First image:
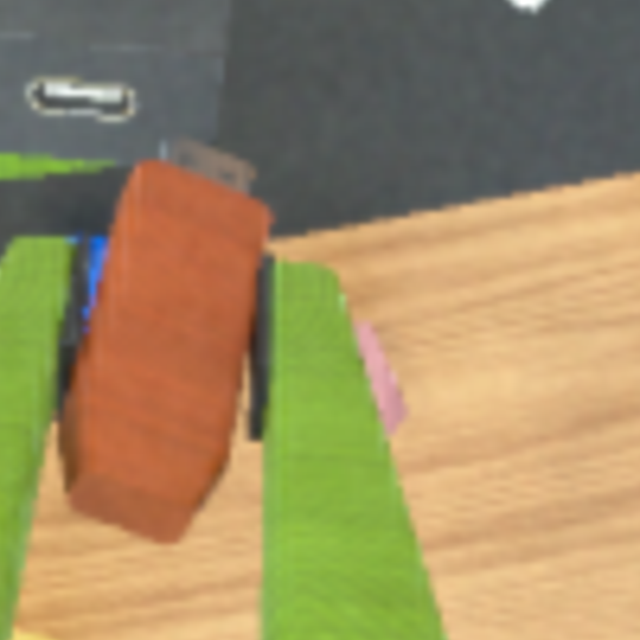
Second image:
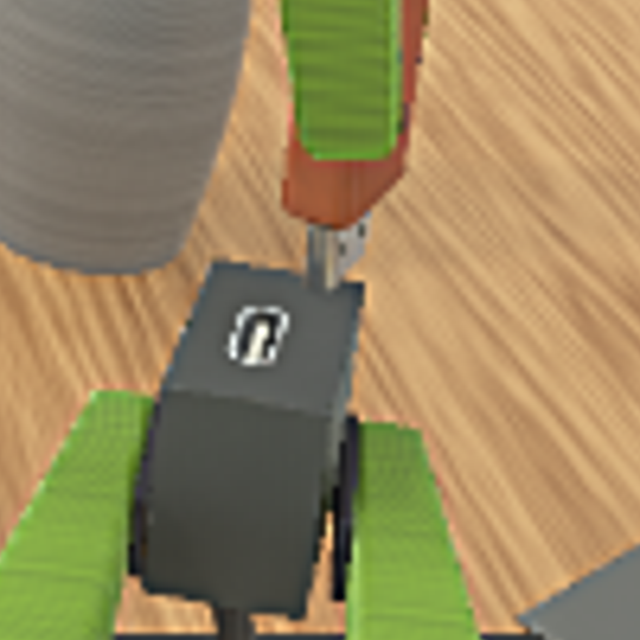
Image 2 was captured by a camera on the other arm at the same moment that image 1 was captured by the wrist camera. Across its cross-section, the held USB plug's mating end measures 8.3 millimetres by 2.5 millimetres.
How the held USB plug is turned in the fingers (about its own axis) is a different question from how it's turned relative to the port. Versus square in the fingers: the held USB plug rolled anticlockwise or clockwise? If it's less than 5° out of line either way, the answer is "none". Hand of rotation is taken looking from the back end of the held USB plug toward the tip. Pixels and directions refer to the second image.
Clockwise
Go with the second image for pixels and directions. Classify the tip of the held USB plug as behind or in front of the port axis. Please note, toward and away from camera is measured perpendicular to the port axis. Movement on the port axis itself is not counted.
Behind
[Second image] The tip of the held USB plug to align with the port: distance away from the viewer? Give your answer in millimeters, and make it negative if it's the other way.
-10.7
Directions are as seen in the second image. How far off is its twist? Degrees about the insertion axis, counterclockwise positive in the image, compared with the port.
-17.0
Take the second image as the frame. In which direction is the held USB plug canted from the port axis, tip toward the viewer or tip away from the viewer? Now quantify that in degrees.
Away, 4.5°
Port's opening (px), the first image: (82, 98)
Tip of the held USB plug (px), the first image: (207, 157)
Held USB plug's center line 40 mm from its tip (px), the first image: (134, 483)
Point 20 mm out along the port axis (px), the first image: (56, 243)
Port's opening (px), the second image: (257, 335)
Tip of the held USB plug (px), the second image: (333, 269)
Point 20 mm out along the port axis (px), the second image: (285, 87)
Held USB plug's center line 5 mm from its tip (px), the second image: (340, 215)
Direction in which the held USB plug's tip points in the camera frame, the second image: [-0.08, 0.85, 0.51]
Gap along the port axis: 0.9 mm
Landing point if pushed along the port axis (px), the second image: (332, 279)
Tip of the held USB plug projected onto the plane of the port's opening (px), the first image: (208, 151)
